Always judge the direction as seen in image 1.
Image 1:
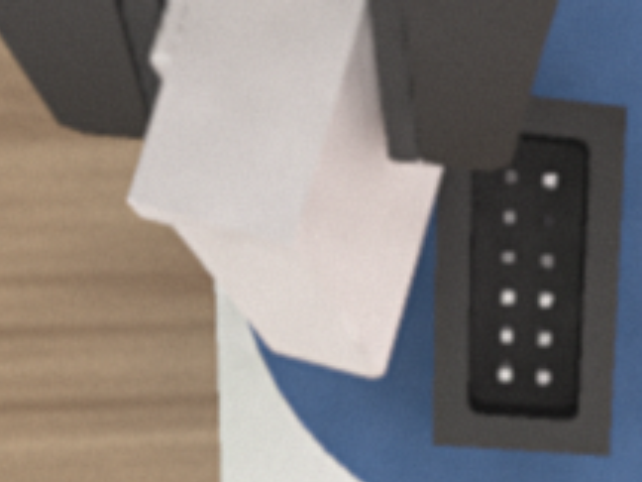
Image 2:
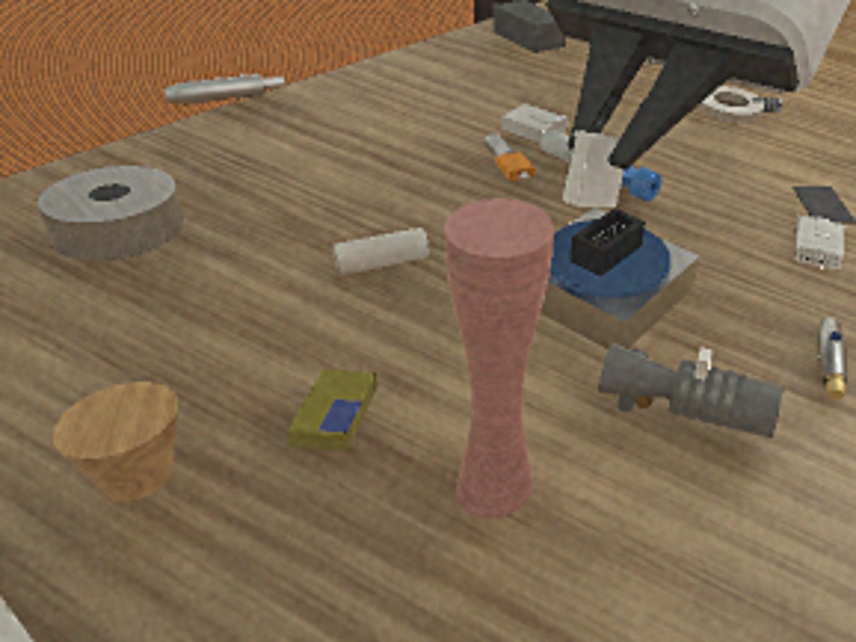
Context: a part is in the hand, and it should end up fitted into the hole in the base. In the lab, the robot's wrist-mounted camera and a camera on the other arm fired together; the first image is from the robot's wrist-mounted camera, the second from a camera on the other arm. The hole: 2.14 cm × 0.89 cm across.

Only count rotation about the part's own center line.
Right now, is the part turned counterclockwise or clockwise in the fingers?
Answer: Clockwise
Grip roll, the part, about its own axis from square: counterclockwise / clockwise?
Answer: Clockwise
